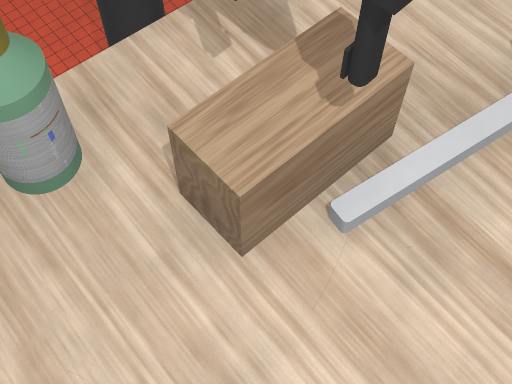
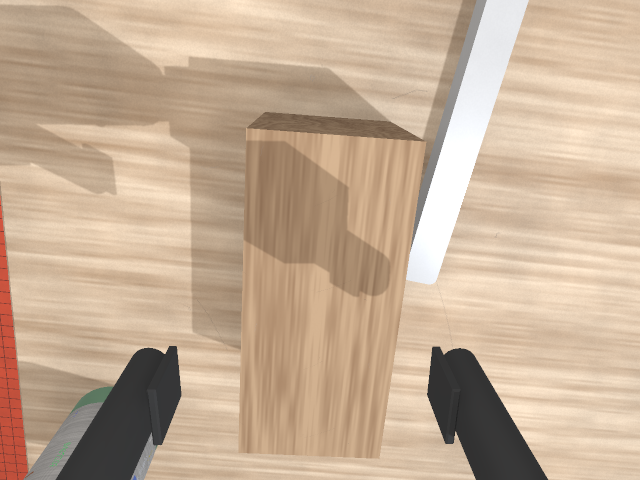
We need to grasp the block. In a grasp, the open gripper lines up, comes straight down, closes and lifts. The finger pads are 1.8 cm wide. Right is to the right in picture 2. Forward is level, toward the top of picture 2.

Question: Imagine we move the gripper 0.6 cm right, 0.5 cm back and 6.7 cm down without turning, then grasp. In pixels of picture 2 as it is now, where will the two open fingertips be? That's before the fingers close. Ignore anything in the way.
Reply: (233, 289) and (405, 290)

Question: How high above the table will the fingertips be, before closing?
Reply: 5.4 cm

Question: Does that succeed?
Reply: Yes
